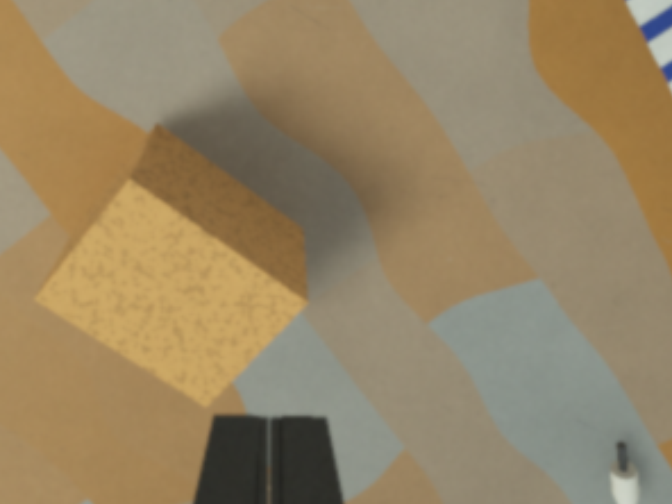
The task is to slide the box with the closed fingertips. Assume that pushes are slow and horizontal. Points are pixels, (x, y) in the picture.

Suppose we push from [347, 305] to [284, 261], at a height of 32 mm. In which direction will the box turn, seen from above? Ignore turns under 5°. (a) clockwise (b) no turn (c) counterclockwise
c
